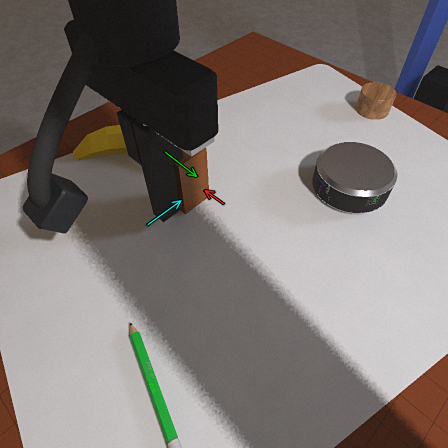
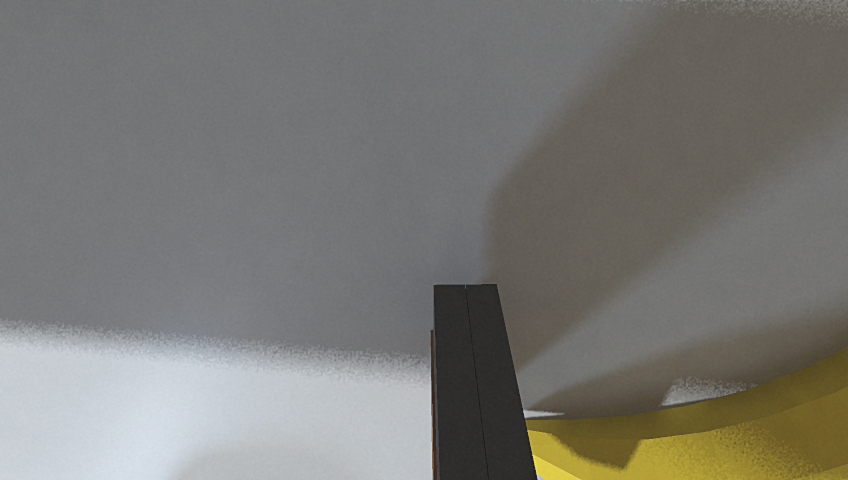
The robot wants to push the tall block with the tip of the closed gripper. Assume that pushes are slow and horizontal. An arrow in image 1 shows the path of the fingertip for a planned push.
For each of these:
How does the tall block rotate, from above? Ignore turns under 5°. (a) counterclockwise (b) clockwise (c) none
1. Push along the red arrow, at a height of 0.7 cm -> a
